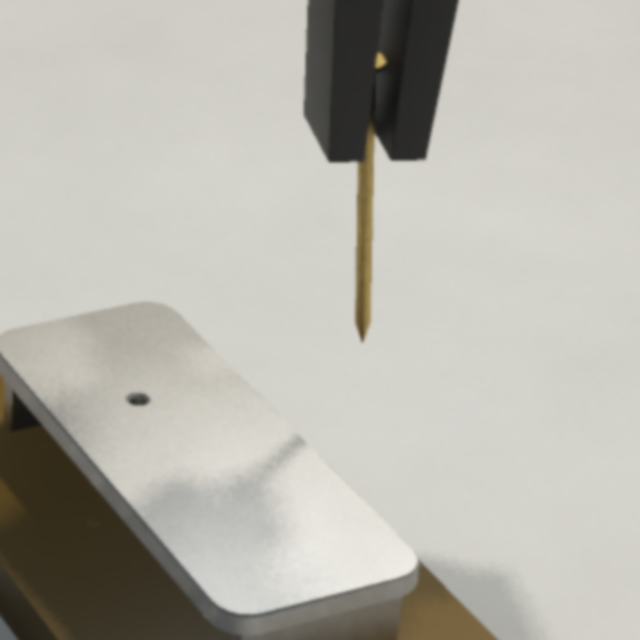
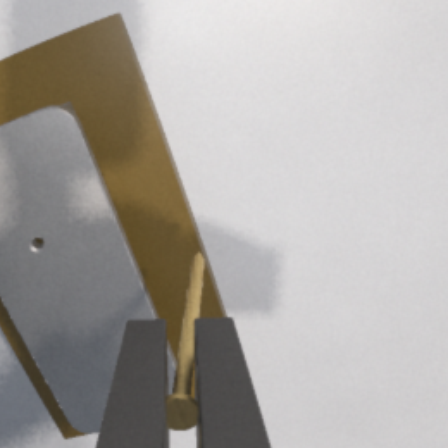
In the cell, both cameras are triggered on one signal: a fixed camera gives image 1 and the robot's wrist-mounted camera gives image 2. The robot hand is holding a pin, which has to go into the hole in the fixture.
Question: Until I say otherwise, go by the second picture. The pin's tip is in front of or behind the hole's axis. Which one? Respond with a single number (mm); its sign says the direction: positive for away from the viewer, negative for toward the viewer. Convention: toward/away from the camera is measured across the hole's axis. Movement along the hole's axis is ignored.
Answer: -11.3

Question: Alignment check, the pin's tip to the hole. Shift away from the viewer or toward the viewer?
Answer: Away

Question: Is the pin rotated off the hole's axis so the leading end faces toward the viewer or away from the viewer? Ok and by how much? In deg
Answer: Toward, 1.3°

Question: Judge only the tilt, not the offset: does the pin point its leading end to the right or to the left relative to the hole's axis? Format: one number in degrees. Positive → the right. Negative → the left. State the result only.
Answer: 4.1

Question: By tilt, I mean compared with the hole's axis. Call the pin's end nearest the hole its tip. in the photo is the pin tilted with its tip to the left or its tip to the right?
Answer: right
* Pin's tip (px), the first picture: (362, 342)
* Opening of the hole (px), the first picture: (138, 399)
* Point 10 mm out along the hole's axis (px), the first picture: (141, 344)
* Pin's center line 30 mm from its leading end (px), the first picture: (365, 174)
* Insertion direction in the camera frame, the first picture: [-0.01, 0.87, 0.49]
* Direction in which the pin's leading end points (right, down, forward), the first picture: [0.06, 0.87, 0.49]
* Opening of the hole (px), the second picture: (37, 244)
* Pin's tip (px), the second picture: (198, 253)
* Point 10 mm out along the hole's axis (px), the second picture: (26, 263)
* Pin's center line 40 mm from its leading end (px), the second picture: (184, 371)
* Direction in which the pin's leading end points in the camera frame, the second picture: [0.12, -0.53, 0.84]
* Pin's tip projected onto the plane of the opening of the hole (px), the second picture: (198, 237)
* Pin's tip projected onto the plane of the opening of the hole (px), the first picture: (357, 386)
